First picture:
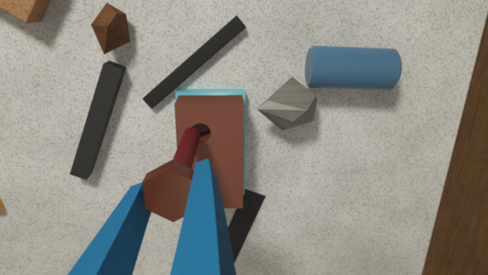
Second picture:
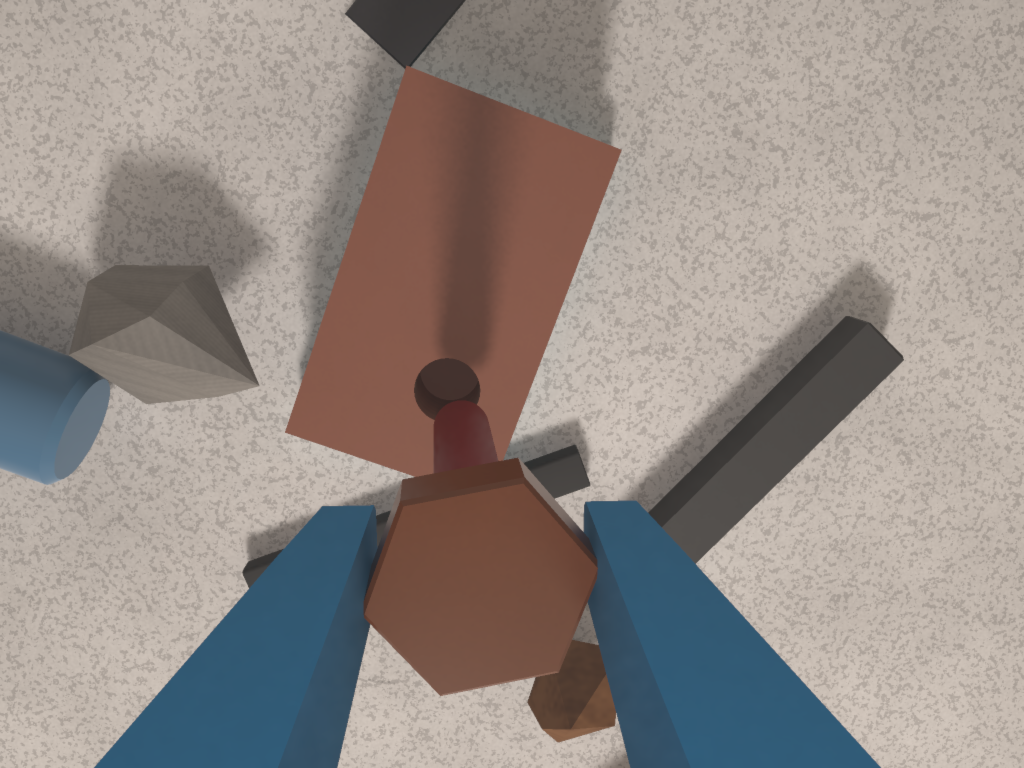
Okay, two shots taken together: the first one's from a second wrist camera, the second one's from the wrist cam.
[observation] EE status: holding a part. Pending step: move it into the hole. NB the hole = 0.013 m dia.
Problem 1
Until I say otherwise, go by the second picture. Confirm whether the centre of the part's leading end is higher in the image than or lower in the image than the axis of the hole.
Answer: Lower
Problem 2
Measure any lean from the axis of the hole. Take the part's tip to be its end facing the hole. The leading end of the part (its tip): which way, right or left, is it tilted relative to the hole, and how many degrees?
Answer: Left, 3°
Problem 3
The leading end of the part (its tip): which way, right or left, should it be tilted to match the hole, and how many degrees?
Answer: Right, 3°
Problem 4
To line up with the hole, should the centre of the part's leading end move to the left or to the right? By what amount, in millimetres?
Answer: Left, 3 mm
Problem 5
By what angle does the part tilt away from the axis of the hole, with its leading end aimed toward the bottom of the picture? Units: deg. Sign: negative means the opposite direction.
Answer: 0
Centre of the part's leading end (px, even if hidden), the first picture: [192, 134]
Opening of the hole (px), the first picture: [200, 133]
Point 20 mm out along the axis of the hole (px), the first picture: [198, 144]
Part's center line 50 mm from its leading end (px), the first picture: [178, 173]
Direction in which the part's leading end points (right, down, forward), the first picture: [0.00, -0.37, 0.93]
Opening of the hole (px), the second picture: [447, 390]
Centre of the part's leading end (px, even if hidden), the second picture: [461, 425]
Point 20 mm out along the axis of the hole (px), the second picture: [443, 415]
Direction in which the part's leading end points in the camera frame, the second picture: [-0.09, -0.20, 0.98]
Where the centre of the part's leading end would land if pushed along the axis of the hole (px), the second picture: [462, 411]
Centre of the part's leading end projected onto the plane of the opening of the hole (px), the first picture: [193, 128]
